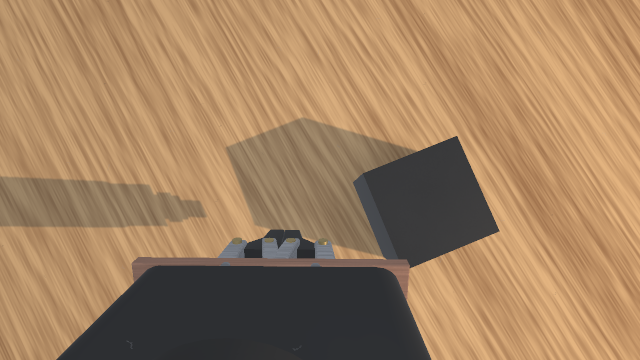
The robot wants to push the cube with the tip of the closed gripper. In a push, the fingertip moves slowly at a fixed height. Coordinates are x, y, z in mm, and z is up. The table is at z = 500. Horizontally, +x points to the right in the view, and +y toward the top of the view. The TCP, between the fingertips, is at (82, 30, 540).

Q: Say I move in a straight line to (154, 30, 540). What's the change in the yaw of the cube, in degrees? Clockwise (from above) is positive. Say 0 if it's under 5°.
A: -42

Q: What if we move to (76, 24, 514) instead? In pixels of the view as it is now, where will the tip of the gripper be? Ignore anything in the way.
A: (278, 245)

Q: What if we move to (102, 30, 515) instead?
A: (321, 235)

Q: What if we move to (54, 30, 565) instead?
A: (217, 242)
